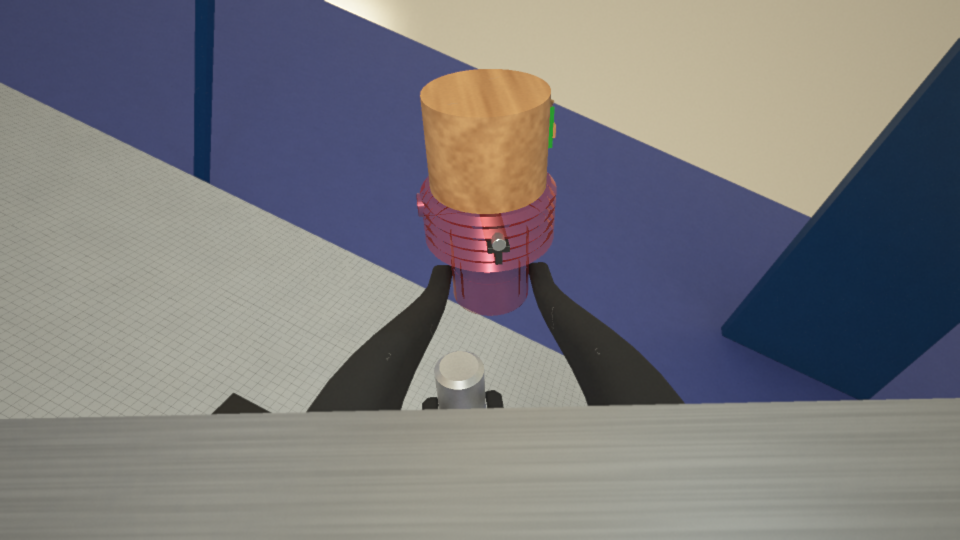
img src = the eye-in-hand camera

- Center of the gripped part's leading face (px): (490, 290)
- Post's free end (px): (458, 365)
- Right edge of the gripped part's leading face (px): (527, 288)
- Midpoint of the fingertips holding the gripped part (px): (490, 269)
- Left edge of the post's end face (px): (439, 366)
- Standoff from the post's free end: 34 mm
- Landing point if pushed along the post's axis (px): (492, 363)
